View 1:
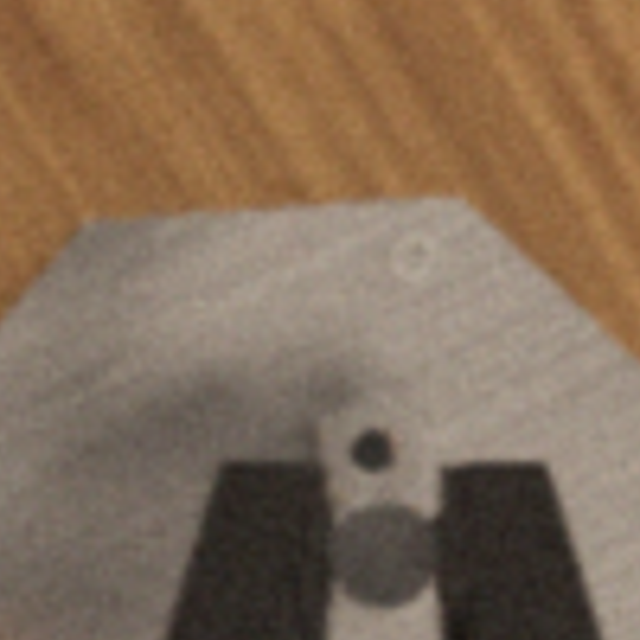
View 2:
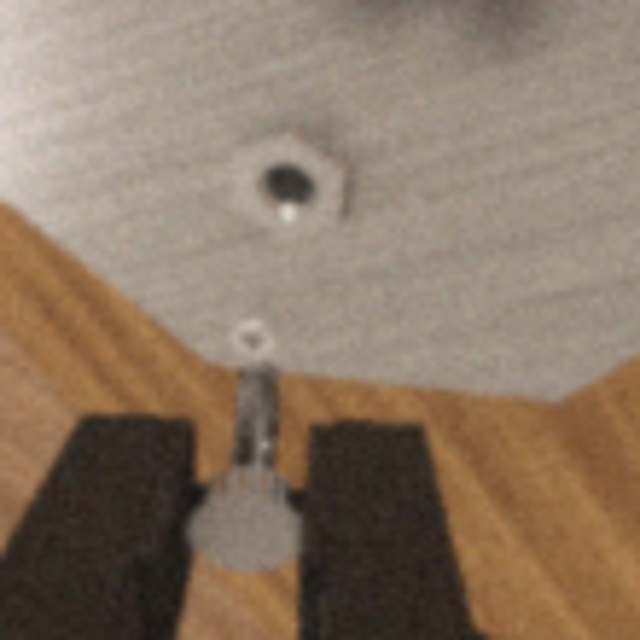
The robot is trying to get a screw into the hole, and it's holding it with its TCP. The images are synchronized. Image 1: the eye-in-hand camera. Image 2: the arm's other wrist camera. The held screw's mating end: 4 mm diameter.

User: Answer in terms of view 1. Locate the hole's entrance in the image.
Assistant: (374, 453)

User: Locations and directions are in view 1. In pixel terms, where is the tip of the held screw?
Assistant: (384, 507)

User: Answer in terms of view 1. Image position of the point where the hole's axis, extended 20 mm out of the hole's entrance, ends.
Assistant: (409, 486)

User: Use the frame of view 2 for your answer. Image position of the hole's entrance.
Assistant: (288, 190)

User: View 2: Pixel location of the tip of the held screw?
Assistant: (260, 376)

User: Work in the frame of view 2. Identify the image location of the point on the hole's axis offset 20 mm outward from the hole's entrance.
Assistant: (239, 312)

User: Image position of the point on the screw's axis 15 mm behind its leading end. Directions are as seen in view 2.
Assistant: (249, 499)

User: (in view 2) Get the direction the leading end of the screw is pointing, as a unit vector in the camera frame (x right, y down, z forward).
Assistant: [0.02, -0.72, 0.70]

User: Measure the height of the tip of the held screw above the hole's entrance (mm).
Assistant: 28.4 mm

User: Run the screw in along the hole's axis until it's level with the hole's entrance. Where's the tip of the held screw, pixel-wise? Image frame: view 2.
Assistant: (327, 193)

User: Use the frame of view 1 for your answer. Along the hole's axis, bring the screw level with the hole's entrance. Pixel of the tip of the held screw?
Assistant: (338, 456)

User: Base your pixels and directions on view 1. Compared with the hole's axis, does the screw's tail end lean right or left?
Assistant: Left

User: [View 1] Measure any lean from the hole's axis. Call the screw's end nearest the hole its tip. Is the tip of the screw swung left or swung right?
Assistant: It's swung right.

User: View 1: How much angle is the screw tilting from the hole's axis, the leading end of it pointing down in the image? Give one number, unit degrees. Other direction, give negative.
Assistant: -1
